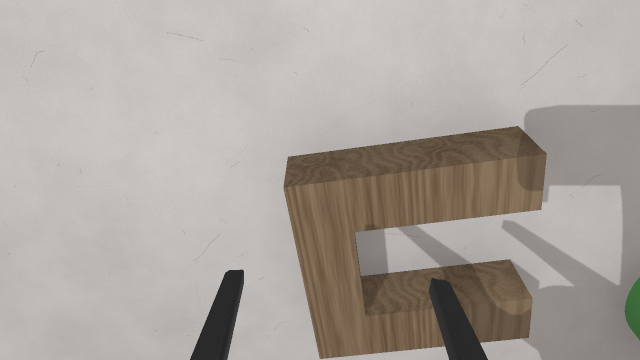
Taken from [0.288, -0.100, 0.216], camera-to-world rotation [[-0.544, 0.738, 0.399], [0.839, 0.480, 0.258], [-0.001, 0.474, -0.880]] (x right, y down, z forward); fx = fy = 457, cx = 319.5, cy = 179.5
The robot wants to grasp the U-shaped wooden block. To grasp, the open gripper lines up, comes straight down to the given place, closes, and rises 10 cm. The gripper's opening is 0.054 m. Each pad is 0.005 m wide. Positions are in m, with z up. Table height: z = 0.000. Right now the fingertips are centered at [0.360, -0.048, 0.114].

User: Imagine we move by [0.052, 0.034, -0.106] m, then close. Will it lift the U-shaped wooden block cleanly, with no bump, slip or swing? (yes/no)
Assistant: yes

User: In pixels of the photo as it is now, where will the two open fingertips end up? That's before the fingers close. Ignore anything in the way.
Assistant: [281, 237] and [378, 242]
